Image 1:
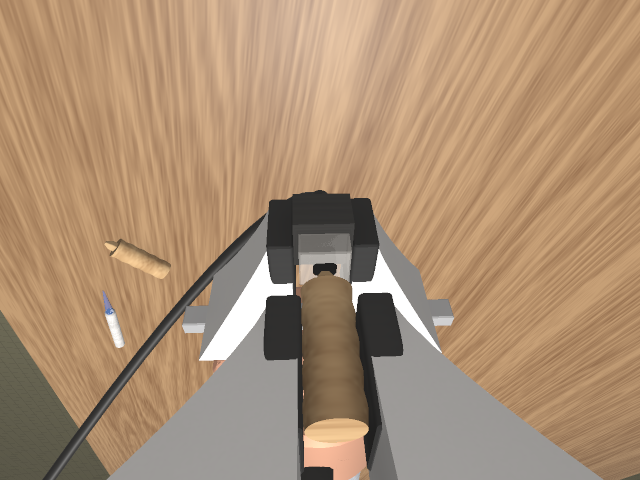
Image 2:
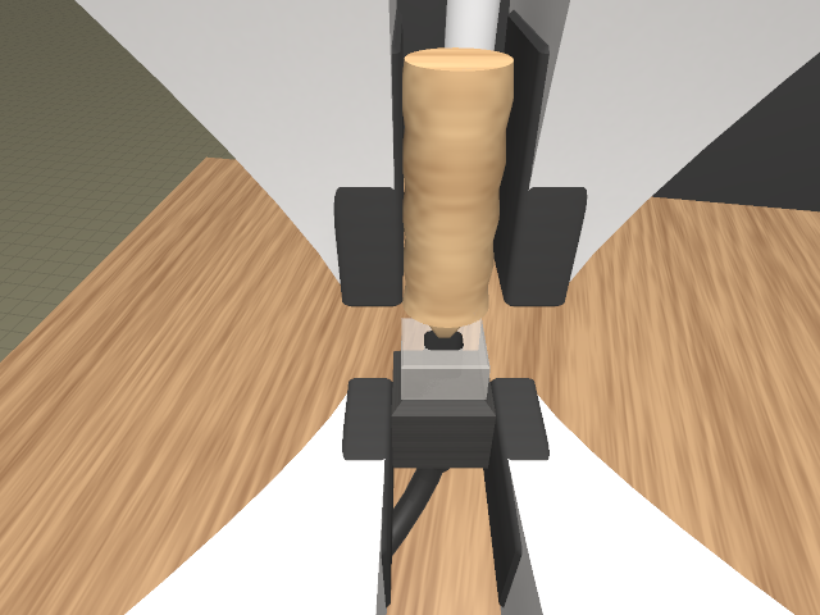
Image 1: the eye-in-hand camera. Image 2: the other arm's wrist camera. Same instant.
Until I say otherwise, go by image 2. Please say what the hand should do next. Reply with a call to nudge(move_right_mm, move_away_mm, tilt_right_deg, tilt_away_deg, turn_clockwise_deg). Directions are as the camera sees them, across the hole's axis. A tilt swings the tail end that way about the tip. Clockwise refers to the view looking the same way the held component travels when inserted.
nudge(0.0, 0.0, 0, 0, 0)
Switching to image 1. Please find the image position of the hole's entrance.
(324, 269)
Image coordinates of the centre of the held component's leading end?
(325, 272)
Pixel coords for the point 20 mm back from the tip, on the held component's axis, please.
(330, 342)
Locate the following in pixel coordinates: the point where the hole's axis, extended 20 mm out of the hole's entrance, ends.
(329, 337)
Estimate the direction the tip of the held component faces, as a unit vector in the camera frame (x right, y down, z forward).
[-0.04, -0.67, 0.74]
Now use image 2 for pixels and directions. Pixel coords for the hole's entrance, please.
(443, 340)
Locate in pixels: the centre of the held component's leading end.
(443, 334)
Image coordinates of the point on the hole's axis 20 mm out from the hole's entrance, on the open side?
(449, 223)
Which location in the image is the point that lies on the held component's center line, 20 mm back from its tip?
(450, 214)
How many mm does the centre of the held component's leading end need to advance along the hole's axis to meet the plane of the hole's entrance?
1.2 mm
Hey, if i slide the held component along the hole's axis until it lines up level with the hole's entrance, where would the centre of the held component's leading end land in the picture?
(443, 340)
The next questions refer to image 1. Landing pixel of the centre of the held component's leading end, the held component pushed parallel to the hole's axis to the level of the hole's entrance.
(324, 269)
